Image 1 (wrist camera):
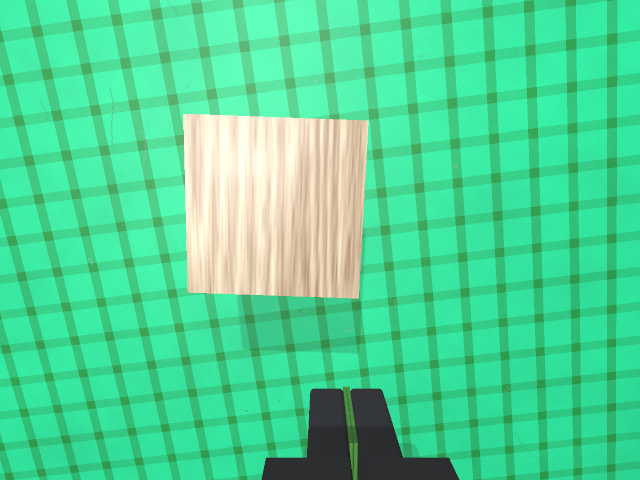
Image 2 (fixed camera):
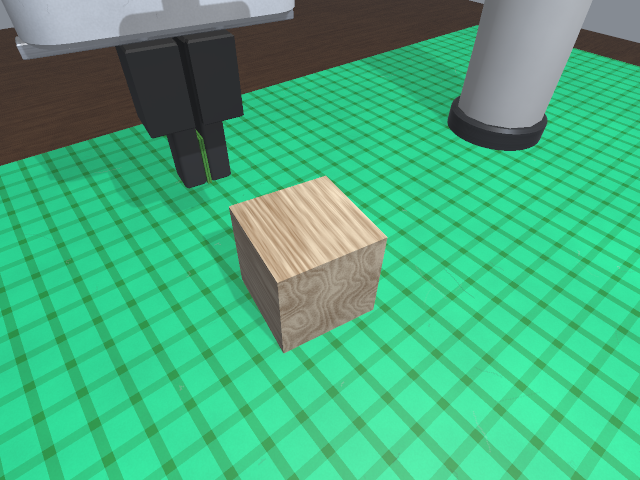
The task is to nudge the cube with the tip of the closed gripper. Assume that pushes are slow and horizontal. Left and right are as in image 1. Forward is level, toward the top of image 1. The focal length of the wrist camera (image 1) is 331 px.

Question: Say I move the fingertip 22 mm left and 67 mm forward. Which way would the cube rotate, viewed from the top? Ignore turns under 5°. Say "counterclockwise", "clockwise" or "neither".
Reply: neither

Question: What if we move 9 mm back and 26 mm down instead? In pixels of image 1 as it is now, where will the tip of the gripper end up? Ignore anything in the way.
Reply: (341, 390)

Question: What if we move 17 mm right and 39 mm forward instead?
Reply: (391, 315)

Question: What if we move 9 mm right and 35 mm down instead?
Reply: (358, 364)

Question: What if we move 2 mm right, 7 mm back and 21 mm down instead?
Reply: (346, 392)
